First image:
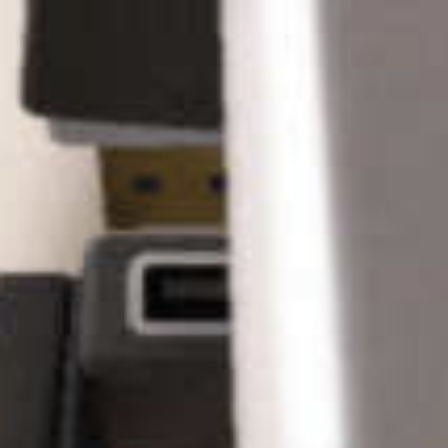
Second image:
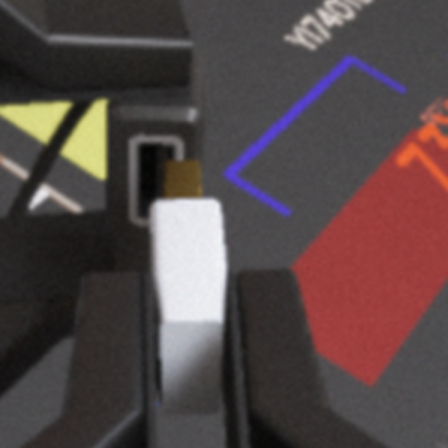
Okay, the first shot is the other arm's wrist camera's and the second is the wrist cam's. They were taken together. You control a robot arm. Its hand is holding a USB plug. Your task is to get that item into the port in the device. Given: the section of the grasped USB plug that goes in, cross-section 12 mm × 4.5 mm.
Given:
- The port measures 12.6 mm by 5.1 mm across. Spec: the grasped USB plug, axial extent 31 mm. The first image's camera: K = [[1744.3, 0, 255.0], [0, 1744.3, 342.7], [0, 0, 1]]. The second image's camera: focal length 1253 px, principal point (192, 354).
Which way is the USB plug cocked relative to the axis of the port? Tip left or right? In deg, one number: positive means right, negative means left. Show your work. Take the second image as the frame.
Tip at (181, 197)
30 mm back along its center line: (191, 360)
If it were straight, that would be at (180, 360)
The difference has a component of 10.3 px right
At about 8.9 px/mm, that's 10.3 / 8.9 = 1.2 mm
Its tail end leans asin(1.2 / 30) = 2° that way, so its tip points left
So: -2

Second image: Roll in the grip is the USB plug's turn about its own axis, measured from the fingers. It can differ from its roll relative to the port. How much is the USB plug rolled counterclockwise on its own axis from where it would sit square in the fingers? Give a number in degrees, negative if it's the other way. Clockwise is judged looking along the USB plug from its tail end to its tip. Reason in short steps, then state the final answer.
Across its tip, its midline runs from (163, 197) to (198, 196)
Square in the fingers, that would run from (163, 197) to (198, 196)
So it's rolled about 0°
So: 0

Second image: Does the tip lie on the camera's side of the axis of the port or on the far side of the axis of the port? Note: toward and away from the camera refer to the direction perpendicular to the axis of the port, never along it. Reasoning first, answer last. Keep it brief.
The second image: tip at (181, 197), port at (155, 181)
The first image: tip at (187, 204), port at (225, 293)
Let g be the gap along the axis, d the offset away from the second image's camera, and s the offset to the right in the second image
s ≈ 3.4 mm
In the second image it looks 1.9 mm out along the axis: 0.59 g + 0.81 d - 0.01 s = 1.9
In the first image it looks -2.7 mm across the axis (right is positive): 1.0 d = -2.7
Solving: g = 7.0 mm, d = -2.7 mm
So: Camera's side

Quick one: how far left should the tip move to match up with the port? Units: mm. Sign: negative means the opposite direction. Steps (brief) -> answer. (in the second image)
Tip at (181, 197), port at (155, 181)
Gap along the axis ≈ 7.0 mm
Pushed straight in, it lands at (181, 165)
Its miss has a component of 25.5 px right
Scale that way ≈ 7.45 px/mm
Offset = 25.5 / 7.45 = 3.4 mm
So: 3.4

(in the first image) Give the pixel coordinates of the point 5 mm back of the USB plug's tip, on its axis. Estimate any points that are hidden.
(185, 163)

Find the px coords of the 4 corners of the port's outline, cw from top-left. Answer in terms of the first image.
(143, 264), (308, 264), (309, 322), (141, 322)

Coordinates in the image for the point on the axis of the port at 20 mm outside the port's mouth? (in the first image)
(224, 138)

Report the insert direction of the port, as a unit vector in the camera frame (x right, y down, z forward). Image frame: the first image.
[-0.01, 0.49, 0.87]

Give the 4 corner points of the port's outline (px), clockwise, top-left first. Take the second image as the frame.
(136, 142), (175, 143), (173, 219), (136, 218)

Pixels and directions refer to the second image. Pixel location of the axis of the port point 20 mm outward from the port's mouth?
(152, 279)

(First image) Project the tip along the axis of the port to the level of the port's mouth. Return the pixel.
(189, 255)

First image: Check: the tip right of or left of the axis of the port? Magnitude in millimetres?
Left, 2.7 mm

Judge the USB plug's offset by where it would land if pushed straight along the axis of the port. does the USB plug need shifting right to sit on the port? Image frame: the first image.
yes
